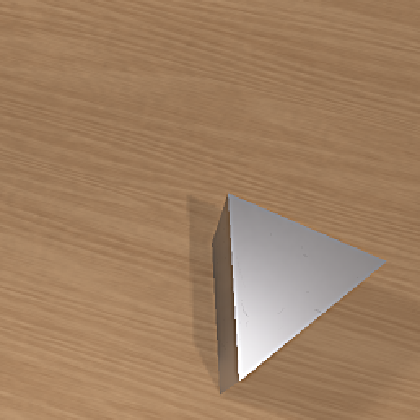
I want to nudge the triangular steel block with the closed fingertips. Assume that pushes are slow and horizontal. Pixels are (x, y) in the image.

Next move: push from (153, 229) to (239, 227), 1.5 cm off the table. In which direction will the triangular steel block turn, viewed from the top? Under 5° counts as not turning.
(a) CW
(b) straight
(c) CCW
a
